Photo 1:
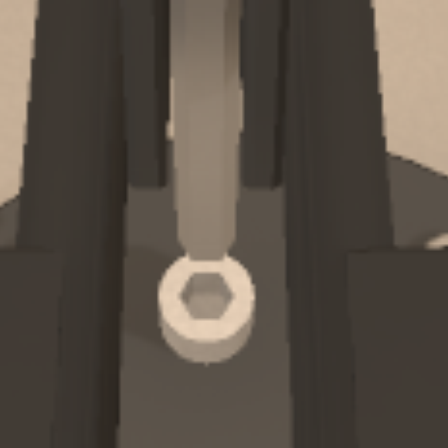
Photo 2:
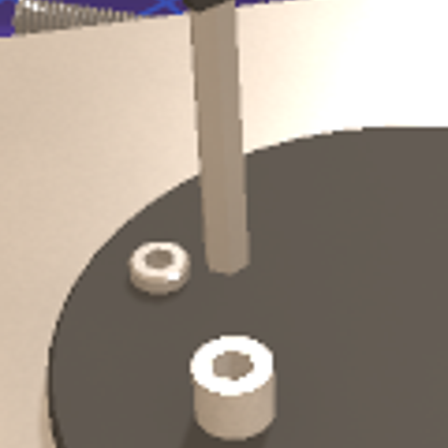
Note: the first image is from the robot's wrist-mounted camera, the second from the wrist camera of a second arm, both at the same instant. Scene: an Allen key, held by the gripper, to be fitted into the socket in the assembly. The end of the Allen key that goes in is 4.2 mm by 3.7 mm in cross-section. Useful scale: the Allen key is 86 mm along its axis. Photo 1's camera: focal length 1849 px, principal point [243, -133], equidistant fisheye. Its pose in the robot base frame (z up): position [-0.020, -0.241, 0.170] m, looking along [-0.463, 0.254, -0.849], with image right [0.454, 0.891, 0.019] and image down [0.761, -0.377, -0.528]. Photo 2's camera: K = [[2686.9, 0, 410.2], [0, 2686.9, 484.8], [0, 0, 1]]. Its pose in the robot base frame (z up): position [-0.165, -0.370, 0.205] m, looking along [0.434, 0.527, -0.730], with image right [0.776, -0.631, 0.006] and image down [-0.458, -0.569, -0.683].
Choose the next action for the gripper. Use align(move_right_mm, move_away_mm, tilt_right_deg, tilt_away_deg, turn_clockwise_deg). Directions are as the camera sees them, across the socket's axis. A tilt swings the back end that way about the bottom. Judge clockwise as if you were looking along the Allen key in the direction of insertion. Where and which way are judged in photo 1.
align(0.0, 0.1, 0, 0, 0)

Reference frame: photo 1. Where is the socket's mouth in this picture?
[206, 296]

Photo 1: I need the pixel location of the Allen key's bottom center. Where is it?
[206, 239]

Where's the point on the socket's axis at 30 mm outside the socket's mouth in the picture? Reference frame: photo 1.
[206, 148]

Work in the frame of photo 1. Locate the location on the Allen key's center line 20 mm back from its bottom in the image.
[206, 130]

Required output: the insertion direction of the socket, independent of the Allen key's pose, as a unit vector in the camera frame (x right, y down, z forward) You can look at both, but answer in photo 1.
[-0.02, 0.53, 0.85]

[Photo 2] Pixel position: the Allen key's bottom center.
[227, 261]

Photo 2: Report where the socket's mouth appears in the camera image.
[232, 365]

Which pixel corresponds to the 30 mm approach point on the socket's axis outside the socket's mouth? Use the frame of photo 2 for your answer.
[217, 115]

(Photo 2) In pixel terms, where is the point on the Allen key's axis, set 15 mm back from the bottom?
[219, 132]

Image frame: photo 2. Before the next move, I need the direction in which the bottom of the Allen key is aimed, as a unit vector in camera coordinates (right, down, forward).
[-0.01, 0.68, 0.73]

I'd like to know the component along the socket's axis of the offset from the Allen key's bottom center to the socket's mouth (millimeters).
13.1

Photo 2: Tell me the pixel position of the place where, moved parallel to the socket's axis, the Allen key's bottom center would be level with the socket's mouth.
[233, 365]

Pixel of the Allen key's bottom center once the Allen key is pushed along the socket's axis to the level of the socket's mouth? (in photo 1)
[206, 296]

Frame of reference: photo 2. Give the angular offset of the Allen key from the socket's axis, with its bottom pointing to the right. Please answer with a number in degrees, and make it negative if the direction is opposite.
0
